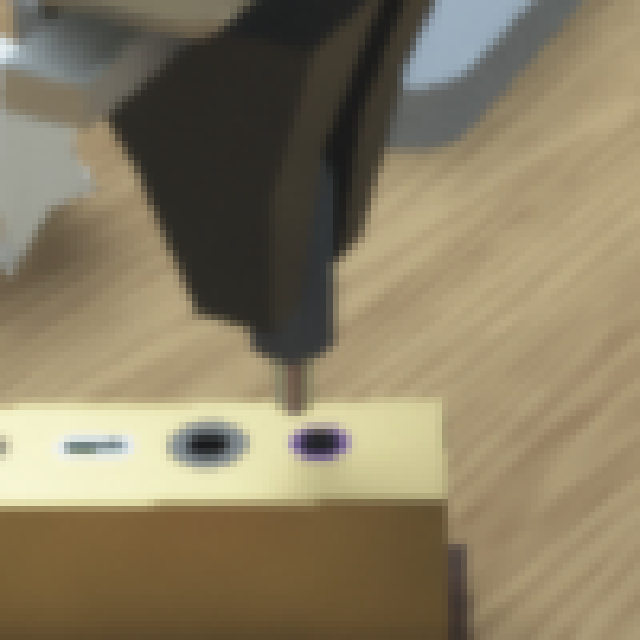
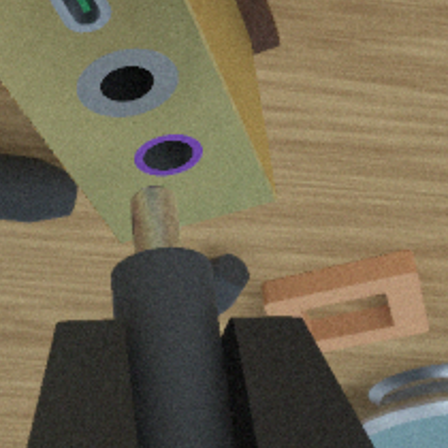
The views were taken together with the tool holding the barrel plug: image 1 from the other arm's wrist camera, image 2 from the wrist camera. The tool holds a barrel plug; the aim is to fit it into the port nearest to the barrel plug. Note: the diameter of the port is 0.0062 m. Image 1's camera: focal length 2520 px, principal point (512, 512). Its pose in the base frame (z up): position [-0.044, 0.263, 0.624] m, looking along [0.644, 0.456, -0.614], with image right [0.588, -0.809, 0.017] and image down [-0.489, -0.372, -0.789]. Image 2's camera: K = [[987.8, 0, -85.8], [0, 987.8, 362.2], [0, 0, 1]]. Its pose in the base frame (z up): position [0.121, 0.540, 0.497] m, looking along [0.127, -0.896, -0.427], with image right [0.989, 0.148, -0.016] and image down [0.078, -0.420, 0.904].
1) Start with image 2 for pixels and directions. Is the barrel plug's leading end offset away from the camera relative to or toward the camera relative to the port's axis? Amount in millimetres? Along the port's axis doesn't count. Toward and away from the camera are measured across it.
Toward, 2.5 mm
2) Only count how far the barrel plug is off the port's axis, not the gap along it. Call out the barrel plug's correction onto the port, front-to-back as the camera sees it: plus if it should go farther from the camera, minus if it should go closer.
+2.5 mm
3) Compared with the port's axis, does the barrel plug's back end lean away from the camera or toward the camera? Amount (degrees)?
0 degrees
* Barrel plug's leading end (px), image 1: (295, 407)
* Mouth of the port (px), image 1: (319, 442)
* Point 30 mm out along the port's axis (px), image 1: (312, 254)
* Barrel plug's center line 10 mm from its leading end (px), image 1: (292, 345)
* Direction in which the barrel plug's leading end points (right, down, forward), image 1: [-0.02, 0.79, 0.61]
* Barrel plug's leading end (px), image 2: (152, 194)
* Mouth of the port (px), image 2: (168, 155)
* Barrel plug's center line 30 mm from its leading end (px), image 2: (176, 424)
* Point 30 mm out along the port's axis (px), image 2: (192, 371)
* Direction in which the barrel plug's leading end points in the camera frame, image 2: [0.01, -0.90, 0.43]
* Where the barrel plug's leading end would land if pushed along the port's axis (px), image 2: (147, 146)
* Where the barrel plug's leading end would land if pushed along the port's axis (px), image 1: (297, 450)
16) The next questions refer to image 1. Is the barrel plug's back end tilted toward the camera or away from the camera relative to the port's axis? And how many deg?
0 degrees
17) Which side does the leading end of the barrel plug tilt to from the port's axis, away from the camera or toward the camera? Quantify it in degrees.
0 degrees
